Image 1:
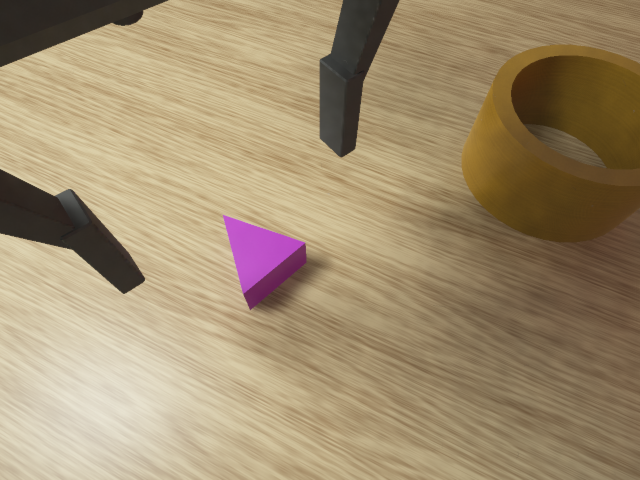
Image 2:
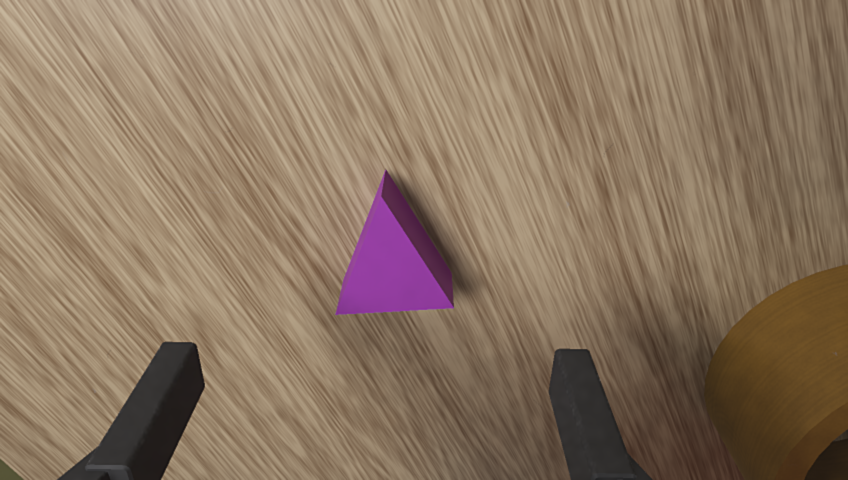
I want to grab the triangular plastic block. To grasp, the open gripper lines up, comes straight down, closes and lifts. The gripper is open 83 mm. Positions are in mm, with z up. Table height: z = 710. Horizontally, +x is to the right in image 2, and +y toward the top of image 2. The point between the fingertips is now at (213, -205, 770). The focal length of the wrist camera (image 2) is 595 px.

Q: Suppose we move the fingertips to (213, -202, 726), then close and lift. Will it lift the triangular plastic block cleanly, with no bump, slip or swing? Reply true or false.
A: true

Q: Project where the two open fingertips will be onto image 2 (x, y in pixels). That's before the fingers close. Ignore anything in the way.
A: (248, 260) and (523, 265)

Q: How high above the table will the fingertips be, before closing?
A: 16 mm

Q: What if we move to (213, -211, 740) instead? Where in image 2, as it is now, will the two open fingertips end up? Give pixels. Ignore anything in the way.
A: (240, 312) and (530, 317)

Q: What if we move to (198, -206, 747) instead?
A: (175, 311) and (479, 316)

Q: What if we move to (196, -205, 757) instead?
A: (153, 330) and (475, 335)

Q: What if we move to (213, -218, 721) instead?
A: (260, 296) and (518, 301)

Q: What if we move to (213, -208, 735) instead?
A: (243, 293) and (528, 298)

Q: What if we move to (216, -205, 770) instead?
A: (215, 365) and (564, 371)

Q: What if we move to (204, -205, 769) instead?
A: (163, 361) and (510, 367)
